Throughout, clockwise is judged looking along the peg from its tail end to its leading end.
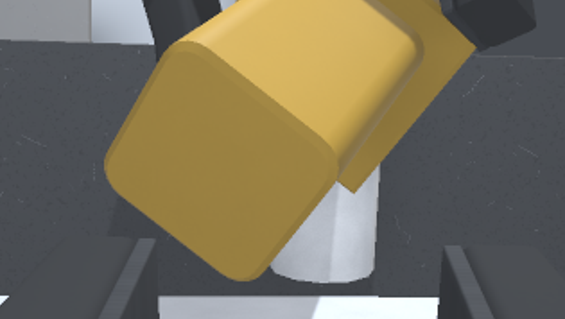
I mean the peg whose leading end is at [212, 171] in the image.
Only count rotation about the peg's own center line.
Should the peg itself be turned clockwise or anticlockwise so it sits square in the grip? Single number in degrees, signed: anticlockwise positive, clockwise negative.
26

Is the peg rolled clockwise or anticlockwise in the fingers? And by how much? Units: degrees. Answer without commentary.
26° clockwise

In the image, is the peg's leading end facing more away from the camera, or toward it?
toward
